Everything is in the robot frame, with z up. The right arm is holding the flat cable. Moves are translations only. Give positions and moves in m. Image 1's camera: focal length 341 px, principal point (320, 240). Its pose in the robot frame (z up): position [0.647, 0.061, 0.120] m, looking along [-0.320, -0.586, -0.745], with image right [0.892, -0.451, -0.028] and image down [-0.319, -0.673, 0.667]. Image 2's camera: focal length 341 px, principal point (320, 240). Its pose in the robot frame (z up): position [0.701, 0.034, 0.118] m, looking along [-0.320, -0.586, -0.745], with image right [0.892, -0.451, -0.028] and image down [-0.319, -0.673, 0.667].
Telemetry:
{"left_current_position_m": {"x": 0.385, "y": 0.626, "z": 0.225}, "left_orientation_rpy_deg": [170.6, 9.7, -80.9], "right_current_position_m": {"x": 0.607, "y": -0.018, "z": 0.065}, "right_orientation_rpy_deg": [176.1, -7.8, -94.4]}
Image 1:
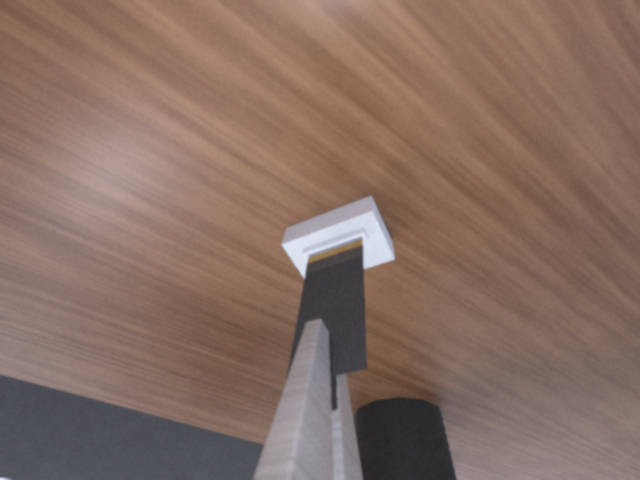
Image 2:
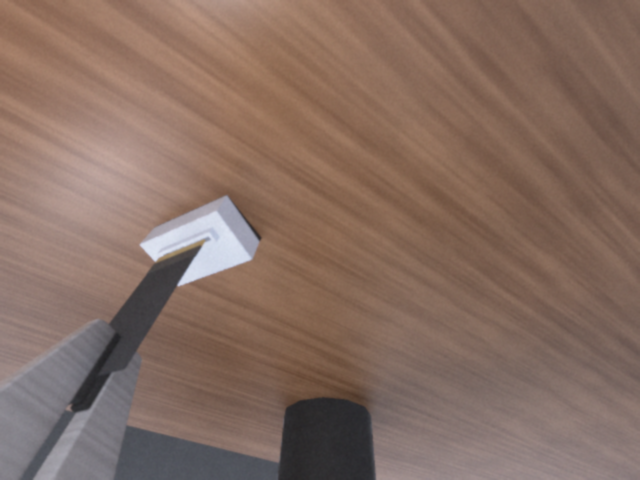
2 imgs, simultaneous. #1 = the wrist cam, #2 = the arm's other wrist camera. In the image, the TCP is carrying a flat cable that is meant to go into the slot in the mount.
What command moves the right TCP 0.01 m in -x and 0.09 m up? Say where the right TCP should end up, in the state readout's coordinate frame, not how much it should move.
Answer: {"x": 0.597, "y": -0.018, "z": 0.155}
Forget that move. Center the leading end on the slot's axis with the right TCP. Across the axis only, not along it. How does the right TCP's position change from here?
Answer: {"x": -0.001, "y": -0.002, "z": 0.000}
